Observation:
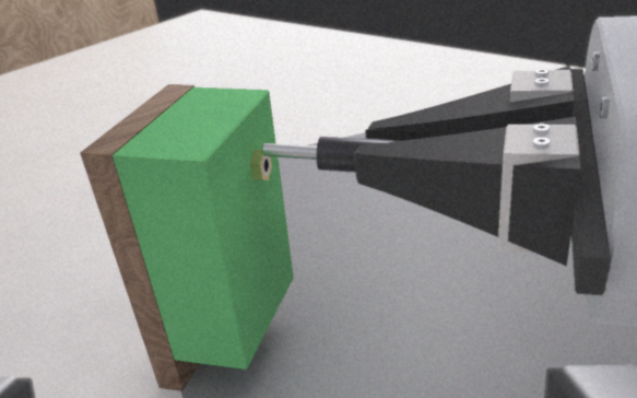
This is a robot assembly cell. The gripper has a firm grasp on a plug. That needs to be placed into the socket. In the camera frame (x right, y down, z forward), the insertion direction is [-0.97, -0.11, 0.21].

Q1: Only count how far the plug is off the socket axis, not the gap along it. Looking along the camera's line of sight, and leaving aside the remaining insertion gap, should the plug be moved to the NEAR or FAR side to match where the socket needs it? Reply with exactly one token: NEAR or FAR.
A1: FAR

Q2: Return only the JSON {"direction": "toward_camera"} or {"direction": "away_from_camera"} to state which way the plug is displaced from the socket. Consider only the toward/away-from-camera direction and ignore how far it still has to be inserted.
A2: {"direction": "toward_camera"}

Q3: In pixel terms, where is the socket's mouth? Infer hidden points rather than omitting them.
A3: [266, 165]

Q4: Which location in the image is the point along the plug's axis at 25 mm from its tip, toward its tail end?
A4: [342, 154]

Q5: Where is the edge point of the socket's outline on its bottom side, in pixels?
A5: [266, 172]

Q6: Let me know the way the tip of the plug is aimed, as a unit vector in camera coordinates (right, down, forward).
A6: [-0.98, -0.10, 0.16]

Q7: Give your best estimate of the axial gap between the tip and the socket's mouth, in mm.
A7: 0.9 mm

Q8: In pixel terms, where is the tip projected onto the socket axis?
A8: [268, 165]

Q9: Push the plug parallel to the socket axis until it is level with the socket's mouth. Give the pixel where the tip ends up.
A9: [260, 149]

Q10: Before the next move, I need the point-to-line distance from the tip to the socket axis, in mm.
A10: 7.3 mm

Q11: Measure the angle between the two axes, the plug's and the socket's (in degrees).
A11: 3°
